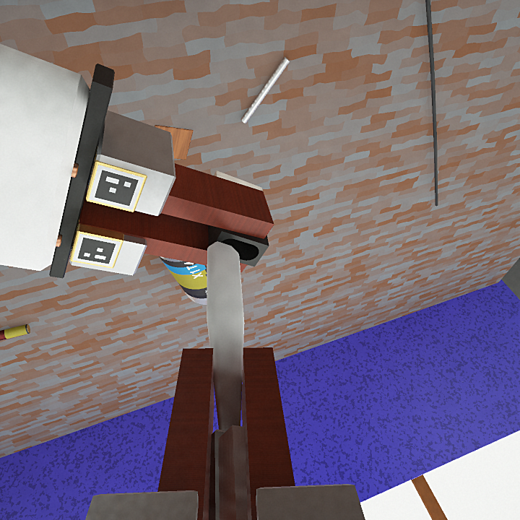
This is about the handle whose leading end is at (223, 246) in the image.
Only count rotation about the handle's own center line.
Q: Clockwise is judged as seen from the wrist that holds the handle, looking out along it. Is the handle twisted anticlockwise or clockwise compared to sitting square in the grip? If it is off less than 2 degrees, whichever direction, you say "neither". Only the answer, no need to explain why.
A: Clockwise
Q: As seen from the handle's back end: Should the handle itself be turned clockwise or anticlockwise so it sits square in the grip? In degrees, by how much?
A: 24.9 degrees anticlockwise
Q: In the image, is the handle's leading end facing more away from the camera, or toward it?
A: Away
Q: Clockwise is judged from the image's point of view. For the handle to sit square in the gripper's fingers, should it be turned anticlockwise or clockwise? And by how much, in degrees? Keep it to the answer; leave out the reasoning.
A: 24.9 degrees anticlockwise
